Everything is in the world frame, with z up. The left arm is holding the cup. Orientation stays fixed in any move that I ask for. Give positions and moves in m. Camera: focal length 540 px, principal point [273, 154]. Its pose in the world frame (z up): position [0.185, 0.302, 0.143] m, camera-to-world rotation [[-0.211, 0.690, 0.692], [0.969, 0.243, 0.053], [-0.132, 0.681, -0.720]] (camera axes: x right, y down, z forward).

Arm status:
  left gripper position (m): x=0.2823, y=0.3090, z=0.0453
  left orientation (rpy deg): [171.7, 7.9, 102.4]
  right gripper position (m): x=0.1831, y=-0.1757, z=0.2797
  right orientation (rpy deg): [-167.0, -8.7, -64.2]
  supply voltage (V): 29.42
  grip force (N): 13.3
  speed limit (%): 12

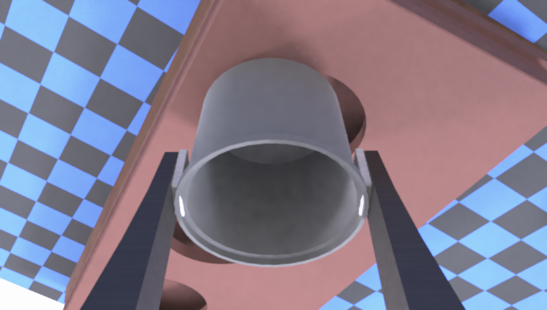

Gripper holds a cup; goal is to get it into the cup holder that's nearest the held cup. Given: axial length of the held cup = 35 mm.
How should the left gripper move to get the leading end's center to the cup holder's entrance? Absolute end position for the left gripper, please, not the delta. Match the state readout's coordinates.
x=0.2861, y=0.3163, z=0.0431

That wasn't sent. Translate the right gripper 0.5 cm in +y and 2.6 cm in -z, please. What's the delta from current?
x=0.0000, y=0.0050, z=-0.0260
